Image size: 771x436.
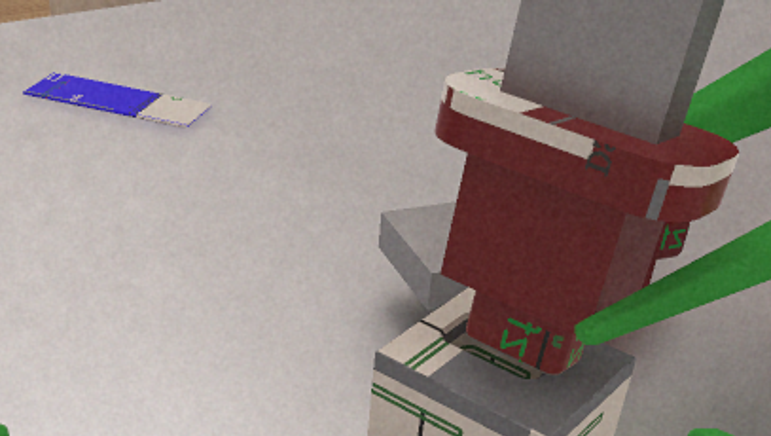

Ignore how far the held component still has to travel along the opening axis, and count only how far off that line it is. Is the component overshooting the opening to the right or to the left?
right

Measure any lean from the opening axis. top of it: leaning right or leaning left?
right

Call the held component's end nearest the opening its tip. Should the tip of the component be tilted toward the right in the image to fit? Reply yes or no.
yes

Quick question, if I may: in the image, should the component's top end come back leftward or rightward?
It should come back 4.0° leftward.

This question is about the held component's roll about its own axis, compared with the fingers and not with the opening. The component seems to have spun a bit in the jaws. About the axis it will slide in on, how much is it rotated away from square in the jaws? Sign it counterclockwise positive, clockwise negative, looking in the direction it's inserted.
25.8°

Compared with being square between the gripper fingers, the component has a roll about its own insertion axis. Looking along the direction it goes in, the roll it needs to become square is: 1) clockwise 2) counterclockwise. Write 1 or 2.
1

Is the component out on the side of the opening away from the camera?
No

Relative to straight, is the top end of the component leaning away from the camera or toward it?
It leans 8.0 degrees away from the camera.
